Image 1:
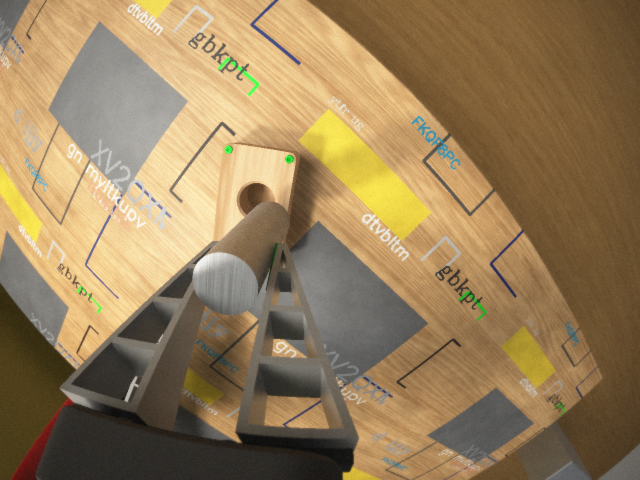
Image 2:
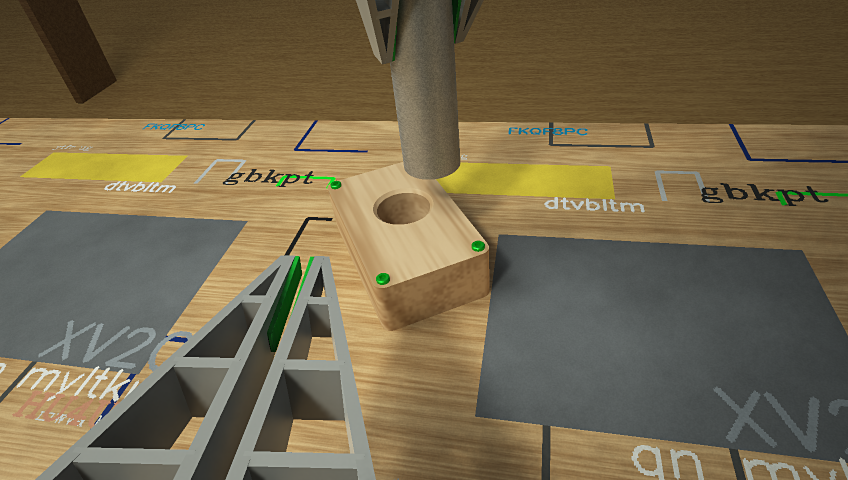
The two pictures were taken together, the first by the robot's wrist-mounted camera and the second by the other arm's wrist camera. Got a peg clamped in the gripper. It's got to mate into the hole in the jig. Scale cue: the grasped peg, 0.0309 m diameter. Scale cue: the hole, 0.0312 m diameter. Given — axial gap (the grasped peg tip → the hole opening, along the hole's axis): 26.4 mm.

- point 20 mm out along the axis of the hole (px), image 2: (398, 176)
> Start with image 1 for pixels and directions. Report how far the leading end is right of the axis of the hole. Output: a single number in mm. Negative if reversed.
16
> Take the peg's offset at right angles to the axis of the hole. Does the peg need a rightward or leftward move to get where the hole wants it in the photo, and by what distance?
Leftward, 16 mm
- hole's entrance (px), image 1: (256, 201)
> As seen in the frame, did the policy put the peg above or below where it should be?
Below
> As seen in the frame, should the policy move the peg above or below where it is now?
Above
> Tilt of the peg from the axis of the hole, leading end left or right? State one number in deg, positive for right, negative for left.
0
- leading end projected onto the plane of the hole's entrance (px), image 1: (275, 213)
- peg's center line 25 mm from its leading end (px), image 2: (428, 122)
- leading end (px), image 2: (432, 163)
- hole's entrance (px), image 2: (403, 205)
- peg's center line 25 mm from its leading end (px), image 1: (263, 230)
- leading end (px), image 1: (269, 221)
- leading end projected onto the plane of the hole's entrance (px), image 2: (435, 202)
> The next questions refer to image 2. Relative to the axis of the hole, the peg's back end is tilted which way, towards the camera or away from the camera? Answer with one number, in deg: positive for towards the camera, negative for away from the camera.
0
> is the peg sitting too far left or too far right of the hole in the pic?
too far right
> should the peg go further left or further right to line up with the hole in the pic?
further left
